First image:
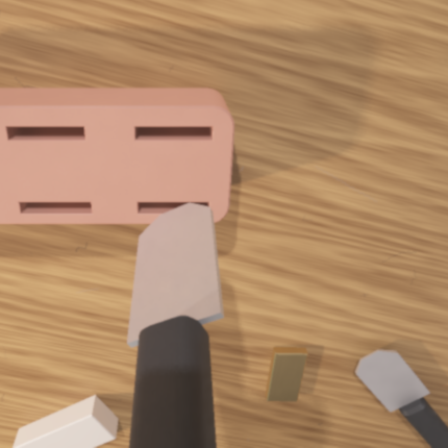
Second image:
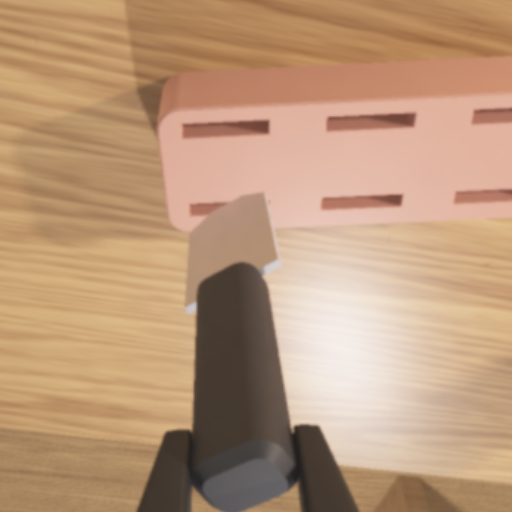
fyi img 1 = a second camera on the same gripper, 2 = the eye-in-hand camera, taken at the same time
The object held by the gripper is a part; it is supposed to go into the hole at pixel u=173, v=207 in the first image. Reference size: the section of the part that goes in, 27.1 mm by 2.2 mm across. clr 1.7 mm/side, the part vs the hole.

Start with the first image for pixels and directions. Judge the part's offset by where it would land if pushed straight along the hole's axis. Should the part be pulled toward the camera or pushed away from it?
pushed

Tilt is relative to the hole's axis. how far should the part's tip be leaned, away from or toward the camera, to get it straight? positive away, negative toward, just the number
+10°

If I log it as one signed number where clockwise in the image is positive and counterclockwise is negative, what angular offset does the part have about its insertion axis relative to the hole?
-28°

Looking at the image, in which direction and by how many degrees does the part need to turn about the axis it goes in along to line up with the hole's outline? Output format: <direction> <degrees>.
clockwise 28

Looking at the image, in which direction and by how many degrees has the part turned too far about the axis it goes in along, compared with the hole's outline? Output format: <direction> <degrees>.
counterclockwise 28

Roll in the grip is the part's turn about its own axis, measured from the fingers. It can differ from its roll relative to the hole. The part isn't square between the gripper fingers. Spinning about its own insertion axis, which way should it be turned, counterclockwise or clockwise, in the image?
clockwise
